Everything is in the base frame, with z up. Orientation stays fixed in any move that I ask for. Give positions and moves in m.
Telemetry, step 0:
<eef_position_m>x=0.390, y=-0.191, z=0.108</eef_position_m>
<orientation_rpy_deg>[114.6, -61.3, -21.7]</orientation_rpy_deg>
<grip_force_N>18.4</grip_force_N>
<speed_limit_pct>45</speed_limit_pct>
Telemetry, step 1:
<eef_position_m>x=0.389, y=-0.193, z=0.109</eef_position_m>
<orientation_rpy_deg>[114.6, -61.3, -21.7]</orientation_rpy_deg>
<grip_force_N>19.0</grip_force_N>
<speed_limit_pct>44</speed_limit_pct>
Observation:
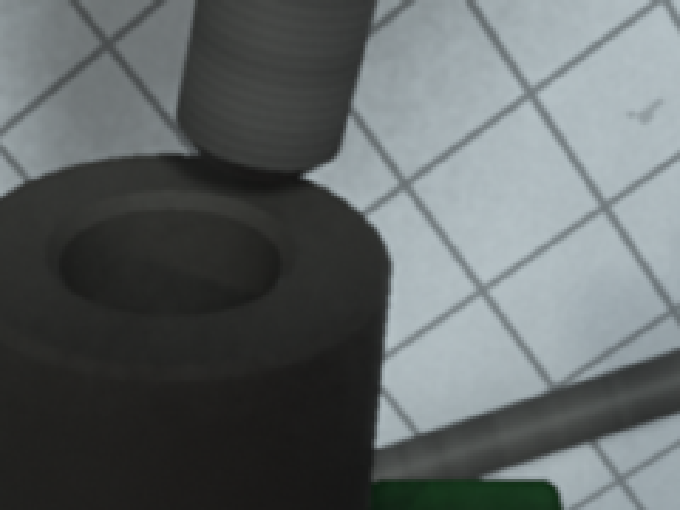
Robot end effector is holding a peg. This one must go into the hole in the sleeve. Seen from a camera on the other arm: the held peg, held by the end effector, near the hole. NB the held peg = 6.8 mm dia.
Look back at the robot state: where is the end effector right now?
x=0.389, y=-0.193, z=0.109

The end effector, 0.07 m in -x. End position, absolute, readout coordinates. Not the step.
x=0.319, y=-0.193, z=0.109

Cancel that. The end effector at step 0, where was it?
x=0.390, y=-0.191, z=0.108

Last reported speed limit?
44%
